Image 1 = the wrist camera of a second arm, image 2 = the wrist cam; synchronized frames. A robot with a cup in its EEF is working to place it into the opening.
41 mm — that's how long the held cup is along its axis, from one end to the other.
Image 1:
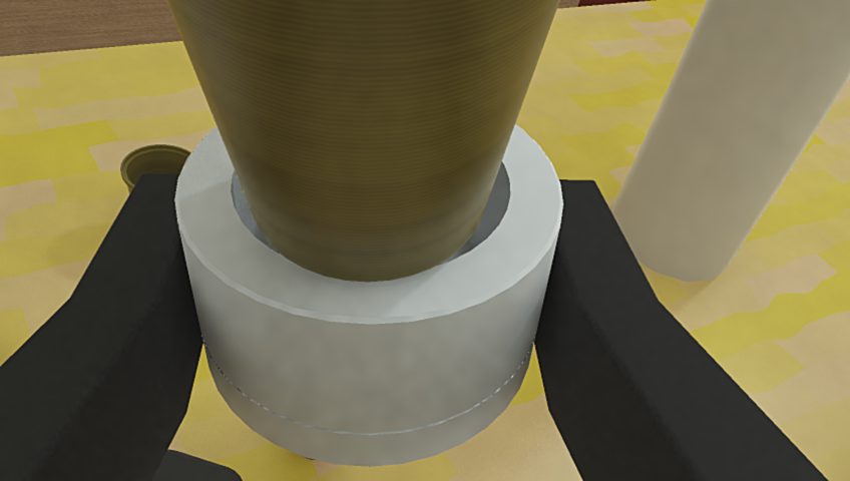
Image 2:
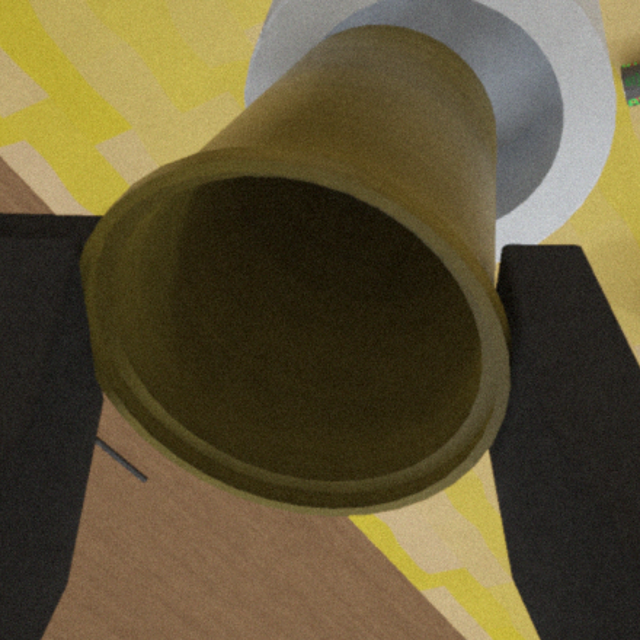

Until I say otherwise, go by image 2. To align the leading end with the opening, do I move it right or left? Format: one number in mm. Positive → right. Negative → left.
+4.3

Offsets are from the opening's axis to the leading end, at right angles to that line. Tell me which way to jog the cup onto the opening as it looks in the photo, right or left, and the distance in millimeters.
Right, 4.3 millimeters

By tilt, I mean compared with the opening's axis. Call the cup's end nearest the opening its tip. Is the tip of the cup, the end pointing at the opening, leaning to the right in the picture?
Yes

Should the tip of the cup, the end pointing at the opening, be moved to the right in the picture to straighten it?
No
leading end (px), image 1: (368, 188)
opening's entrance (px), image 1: (372, 177)
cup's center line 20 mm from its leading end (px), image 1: (366, 20)
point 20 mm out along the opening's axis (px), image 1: (374, 3)
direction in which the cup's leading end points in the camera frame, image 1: [-0.05, 0.64, 0.77]
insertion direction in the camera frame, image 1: [-0.05, 0.74, 0.67]
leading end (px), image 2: (388, 128)
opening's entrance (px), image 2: (427, 123)
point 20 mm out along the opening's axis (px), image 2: (419, 222)
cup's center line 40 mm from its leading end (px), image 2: (288, 353)
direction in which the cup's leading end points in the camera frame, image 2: [0.21, -0.61, 0.76]
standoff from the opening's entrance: 2.0 mm
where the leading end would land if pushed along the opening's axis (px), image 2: (389, 120)
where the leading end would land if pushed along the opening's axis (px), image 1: (368, 203)

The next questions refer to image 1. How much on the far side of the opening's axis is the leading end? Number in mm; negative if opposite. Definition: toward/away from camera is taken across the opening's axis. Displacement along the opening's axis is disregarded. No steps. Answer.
-4.3

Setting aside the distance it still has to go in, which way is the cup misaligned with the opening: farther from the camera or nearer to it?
Nearer
